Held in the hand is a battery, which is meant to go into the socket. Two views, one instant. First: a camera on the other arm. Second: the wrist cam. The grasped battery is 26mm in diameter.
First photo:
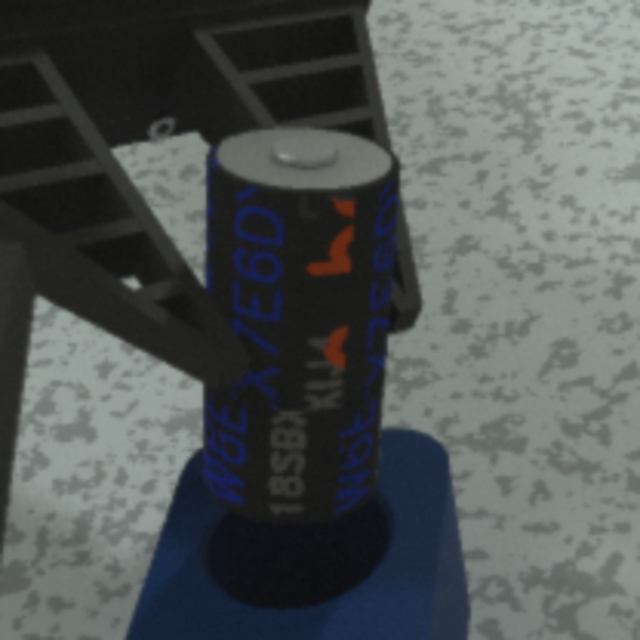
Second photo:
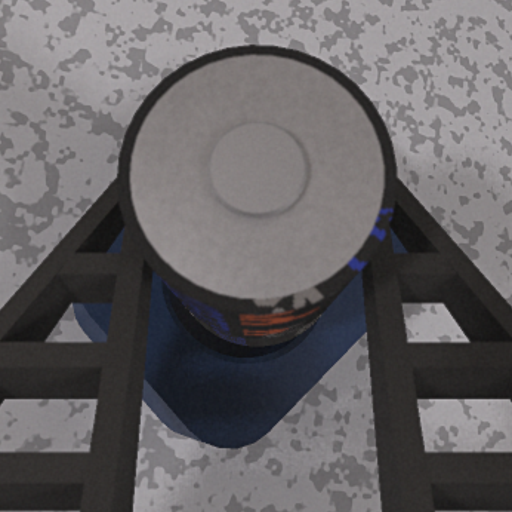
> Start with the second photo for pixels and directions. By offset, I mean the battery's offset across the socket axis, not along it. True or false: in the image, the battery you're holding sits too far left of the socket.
True
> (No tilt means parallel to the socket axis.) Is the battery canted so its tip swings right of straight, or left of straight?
Right
